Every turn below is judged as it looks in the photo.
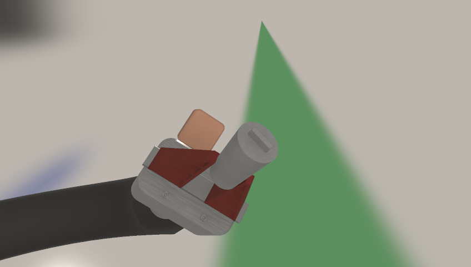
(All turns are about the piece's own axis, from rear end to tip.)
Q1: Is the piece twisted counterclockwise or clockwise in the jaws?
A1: clockwise

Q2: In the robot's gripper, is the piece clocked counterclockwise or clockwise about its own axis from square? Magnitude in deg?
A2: clockwise, 18°
